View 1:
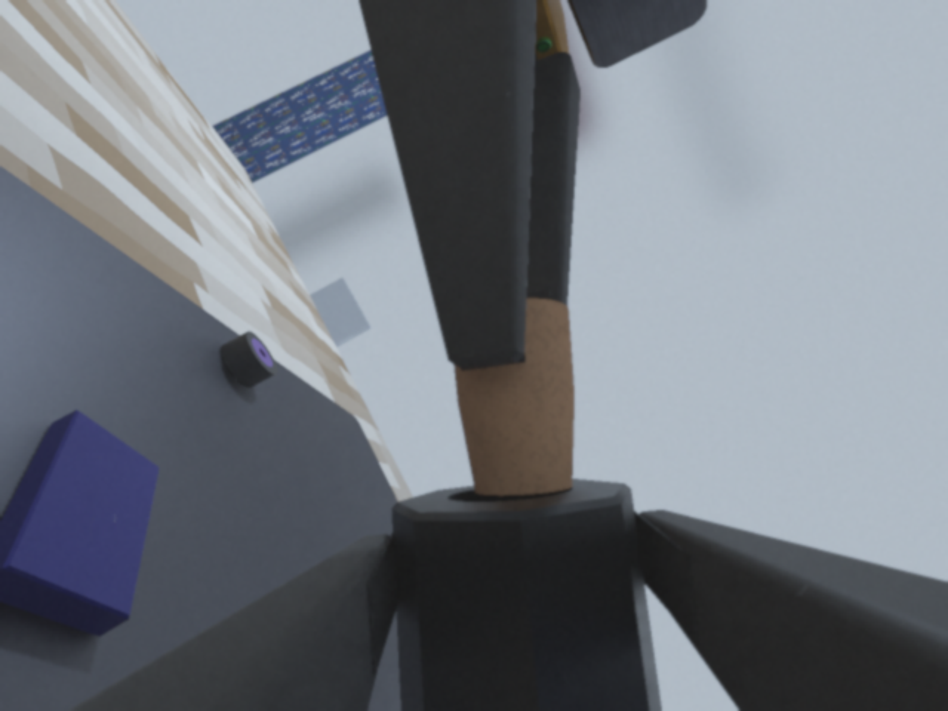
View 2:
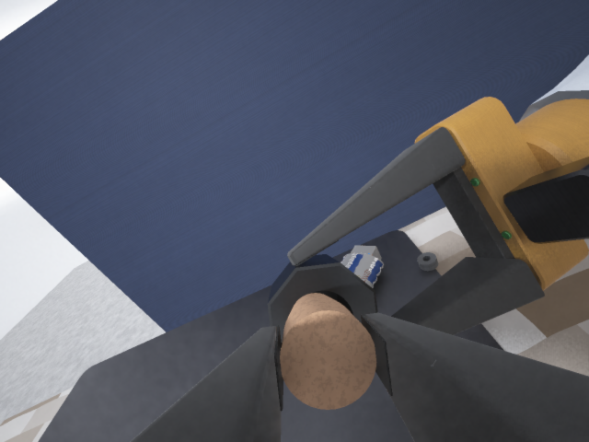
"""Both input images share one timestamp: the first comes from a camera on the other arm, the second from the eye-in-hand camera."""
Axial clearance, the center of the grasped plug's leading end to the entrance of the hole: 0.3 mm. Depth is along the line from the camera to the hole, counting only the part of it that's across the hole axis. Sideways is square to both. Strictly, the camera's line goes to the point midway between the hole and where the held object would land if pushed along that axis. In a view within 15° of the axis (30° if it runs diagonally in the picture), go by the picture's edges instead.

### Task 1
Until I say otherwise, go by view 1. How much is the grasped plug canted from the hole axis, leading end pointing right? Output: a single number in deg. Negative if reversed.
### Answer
-1

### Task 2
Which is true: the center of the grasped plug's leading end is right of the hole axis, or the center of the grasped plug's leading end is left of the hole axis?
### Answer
Right

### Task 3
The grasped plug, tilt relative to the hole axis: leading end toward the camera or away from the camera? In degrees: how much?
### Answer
0°

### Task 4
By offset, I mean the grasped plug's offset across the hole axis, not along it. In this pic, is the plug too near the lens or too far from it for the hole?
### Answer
Too far

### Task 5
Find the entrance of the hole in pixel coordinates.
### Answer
x=509, y=492

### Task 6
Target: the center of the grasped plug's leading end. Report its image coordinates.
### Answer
x=523, y=488

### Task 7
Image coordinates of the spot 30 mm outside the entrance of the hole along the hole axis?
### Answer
x=498, y=370

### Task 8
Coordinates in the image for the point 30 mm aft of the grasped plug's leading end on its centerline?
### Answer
x=513, y=369

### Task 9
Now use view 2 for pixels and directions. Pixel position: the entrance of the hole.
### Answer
x=323, y=322

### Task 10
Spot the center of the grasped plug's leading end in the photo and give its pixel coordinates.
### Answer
x=315, y=318

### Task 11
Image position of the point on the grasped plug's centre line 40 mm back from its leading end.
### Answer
x=326, y=354

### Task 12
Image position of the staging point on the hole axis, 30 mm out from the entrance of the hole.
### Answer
x=333, y=348

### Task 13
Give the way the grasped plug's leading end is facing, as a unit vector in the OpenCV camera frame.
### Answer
[-0.02, 0.04, 1.00]

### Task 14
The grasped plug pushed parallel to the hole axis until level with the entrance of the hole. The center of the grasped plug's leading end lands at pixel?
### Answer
x=315, y=317

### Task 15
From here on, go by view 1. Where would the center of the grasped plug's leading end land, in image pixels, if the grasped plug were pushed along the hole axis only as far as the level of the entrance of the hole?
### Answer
x=523, y=489
